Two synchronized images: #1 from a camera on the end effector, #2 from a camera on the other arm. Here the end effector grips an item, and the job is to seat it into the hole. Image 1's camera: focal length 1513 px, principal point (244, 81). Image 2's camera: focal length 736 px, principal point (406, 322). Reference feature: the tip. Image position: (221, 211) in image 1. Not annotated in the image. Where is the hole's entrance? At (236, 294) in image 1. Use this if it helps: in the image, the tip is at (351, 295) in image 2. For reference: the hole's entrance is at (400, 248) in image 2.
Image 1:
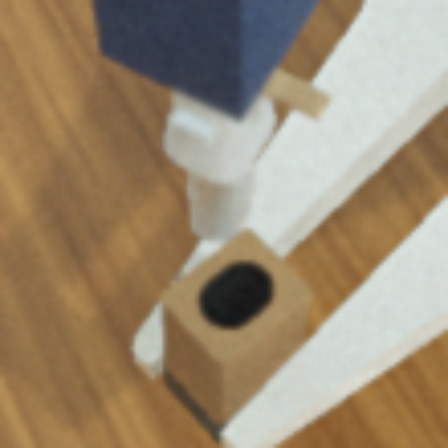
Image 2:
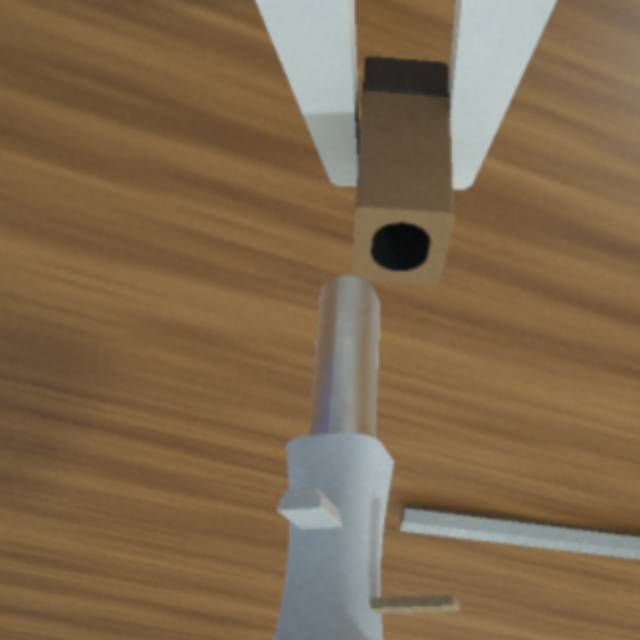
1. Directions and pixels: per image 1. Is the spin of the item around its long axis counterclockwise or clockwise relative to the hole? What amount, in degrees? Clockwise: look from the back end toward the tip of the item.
Counterclockwise, 19°
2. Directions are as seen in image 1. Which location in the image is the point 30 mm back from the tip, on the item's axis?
(218, 46)
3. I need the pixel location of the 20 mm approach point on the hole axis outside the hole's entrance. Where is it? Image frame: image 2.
(397, 420)
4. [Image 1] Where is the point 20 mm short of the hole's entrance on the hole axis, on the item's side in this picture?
(242, 201)
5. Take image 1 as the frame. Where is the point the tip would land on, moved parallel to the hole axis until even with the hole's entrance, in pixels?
(220, 247)
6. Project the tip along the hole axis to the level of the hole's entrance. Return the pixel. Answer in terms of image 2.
(354, 231)
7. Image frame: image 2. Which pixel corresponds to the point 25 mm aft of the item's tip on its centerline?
(335, 561)
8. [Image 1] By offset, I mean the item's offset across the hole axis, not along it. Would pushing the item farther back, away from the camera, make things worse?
Yes
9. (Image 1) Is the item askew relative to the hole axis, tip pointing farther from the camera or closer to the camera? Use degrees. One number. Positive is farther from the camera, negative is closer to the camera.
2
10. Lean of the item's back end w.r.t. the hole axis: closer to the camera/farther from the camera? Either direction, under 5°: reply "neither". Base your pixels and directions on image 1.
neither
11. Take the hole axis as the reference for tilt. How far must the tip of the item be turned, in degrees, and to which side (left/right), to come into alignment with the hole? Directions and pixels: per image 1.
2 degrees, left
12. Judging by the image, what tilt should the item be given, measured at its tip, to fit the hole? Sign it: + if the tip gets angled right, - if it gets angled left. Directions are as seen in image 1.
-2°
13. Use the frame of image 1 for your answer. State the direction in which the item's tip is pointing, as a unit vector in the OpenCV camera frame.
[0.00, 0.50, 0.86]
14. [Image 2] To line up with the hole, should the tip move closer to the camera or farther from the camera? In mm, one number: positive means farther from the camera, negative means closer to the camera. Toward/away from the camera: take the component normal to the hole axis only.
2.3
